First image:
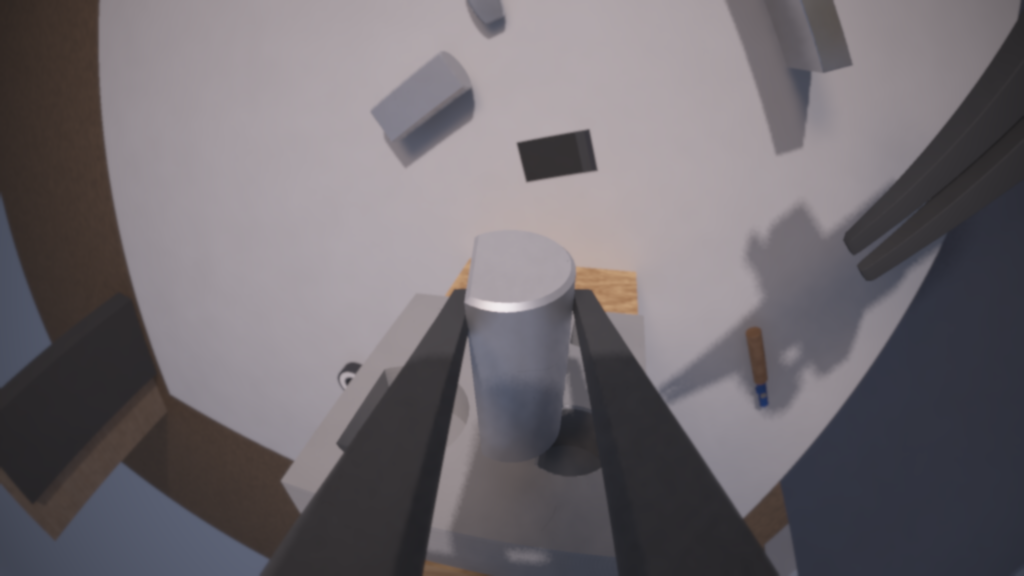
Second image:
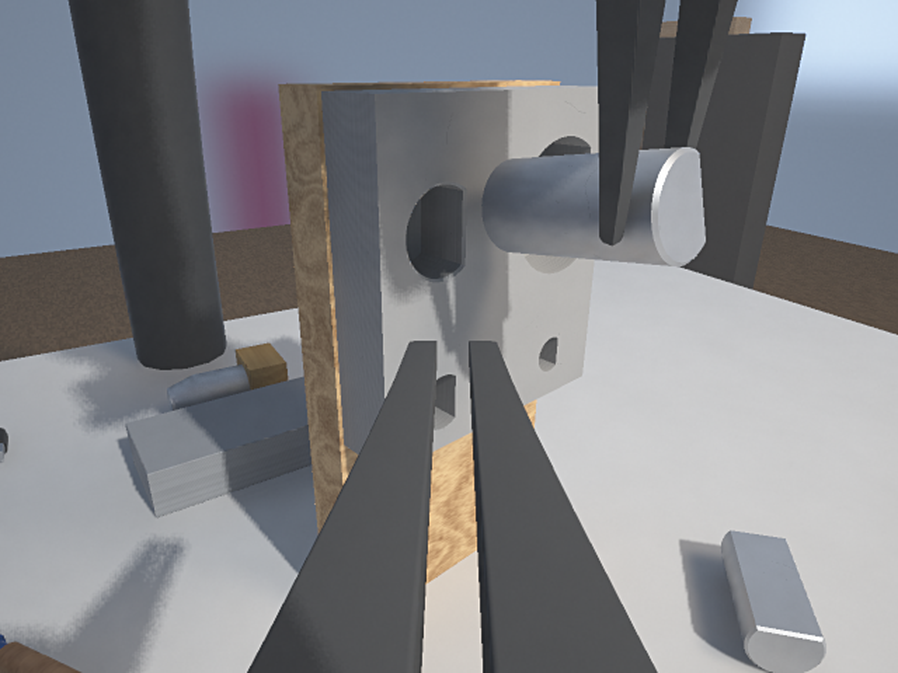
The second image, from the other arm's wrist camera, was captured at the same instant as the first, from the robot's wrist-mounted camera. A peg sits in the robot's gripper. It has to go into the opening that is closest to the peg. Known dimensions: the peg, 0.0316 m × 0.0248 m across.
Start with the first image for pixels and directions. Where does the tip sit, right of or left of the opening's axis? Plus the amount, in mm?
left, 20 mm
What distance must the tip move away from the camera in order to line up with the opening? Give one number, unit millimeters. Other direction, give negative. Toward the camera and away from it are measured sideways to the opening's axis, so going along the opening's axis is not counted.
6
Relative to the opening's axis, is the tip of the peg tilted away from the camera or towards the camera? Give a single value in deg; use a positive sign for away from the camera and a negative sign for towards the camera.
9
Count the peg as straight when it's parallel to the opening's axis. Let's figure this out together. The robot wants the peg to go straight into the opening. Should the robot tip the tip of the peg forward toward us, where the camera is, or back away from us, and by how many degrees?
Forward toward us, 9 degrees.
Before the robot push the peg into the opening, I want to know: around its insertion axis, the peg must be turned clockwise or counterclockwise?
Clockwise
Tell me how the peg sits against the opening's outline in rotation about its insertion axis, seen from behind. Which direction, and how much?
Counterclockwise, 11 degrees
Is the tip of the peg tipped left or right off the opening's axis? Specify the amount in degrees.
left, 1°
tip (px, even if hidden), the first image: (512, 423)
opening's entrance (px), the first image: (570, 438)
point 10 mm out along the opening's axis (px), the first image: (572, 419)
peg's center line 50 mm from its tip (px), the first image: (509, 309)
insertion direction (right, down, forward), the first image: [0.02, 0.87, 0.50]
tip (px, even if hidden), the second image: (512, 206)
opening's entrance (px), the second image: (444, 233)
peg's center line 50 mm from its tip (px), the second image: (640, 207)
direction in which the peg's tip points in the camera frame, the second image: [-0.64, -0.17, 0.75]
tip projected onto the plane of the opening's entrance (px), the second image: (483, 200)
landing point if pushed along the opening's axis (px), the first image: (512, 449)
